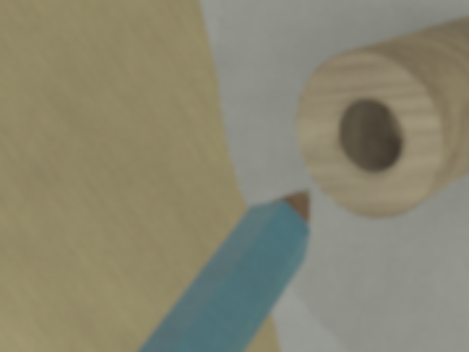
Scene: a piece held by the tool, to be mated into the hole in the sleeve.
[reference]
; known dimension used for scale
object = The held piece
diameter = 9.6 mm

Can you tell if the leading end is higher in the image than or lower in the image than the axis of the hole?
lower
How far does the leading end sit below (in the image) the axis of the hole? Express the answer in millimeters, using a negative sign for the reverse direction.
3.0
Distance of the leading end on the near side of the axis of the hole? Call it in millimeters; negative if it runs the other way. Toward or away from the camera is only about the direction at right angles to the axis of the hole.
-4.5
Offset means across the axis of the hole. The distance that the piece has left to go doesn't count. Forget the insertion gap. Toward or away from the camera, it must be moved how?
Toward the camera
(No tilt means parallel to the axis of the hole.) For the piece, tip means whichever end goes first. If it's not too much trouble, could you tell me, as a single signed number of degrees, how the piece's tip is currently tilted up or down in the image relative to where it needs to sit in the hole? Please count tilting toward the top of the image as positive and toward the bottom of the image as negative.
+12°
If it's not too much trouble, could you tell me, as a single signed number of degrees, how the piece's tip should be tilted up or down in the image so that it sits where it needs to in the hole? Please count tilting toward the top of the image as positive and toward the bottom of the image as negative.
-12°
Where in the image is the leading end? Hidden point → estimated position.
[307, 191]
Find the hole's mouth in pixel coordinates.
[367, 137]
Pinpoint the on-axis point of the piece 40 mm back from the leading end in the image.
[213, 323]
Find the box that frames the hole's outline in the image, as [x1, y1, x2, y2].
[335, 99, 400, 174]
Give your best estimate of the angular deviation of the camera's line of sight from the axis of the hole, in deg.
24°
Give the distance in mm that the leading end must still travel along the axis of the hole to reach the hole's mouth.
17.3 mm
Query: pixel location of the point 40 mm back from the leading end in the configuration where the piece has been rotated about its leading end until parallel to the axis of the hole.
[169, 261]
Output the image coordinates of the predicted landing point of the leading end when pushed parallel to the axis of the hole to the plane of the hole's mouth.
[353, 168]
